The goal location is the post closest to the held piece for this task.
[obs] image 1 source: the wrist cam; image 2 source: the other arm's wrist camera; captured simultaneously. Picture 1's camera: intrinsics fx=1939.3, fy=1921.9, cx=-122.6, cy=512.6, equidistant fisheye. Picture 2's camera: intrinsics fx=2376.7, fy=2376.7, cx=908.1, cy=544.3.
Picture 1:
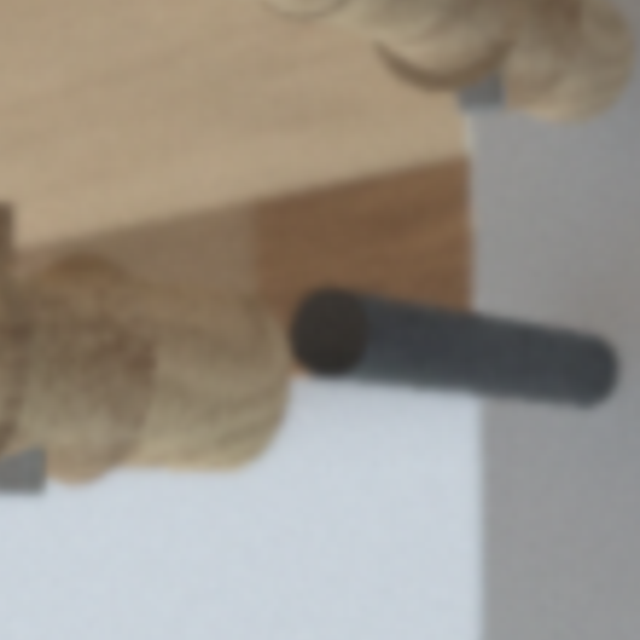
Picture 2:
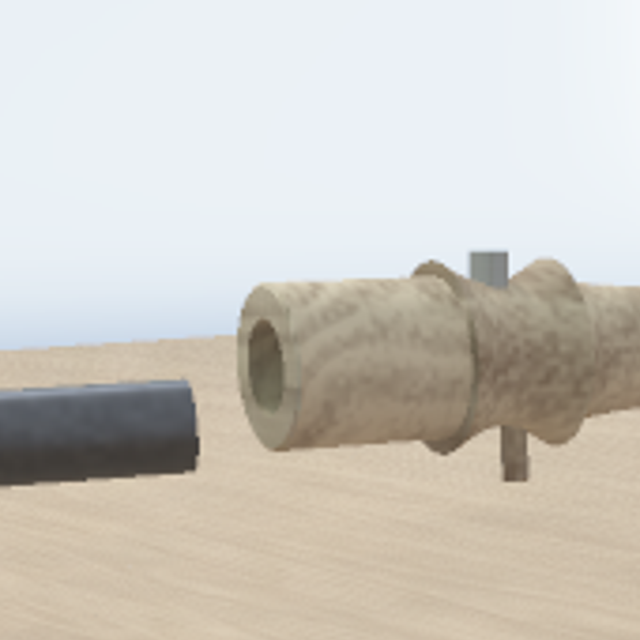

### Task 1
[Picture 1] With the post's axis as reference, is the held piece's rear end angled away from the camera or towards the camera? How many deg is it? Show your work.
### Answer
Leading end at (228, 382)
10 mm back along its center line: (119, 373)
If it were straight, that would be at (138, 374)
The difference has a component of 20.5 px away from the camera
At about 12.08 px/mm, that's 20.5 / 12.08 = 1.7 mm
Its rear end leans asin(1.7 / 10) = 10° that way, so its leading end points towards the camera
=> 10 degrees away

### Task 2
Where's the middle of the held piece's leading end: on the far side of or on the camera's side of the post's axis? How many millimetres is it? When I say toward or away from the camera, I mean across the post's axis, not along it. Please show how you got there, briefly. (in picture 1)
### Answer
Picture 1: leading end at (228, 382), post at (328, 333)
Picture 2: leading end at (265, 367), post at (189, 425)
Let g be the gap along the axis, d the offset away from picture 1's camera, and s the offset downward in picture 1
s ≈ 4.1 mm
In picture 1 it looks 6.3 mm out along the axis: 0.54 g + 0.84 d - 0.02 s = 6.3
In picture 2 it looks 5.7 mm out along the axis: 0.99 g - 0.16 d - 0.01 s = 5.7
Solving: g = 6.4 mm, d = 3.5 mm
=> 3.5 mm to the far side
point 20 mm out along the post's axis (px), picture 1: (154, 310)
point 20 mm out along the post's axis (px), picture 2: (462, 407)
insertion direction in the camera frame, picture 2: [-0.90, 0.09, -0.43]
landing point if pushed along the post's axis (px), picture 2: (176, 372)
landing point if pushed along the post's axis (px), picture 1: (280, 386)
